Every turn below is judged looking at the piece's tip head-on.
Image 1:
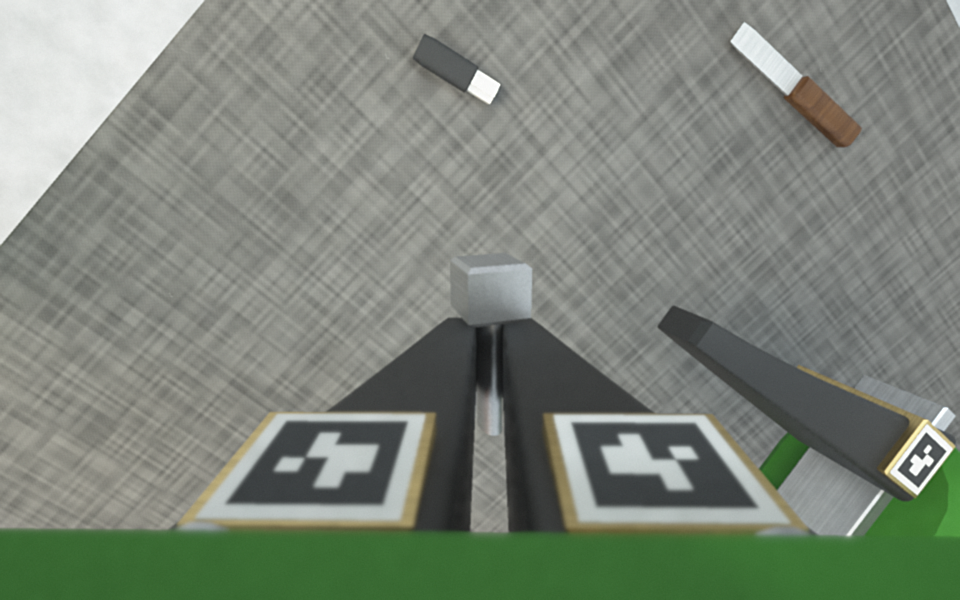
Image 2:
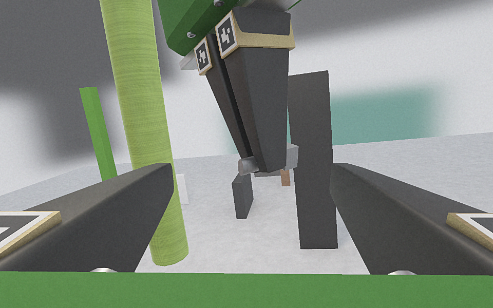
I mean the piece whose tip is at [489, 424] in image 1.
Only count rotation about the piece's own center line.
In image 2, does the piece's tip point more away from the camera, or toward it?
toward
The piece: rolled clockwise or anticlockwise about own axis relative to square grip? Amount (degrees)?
19° clockwise
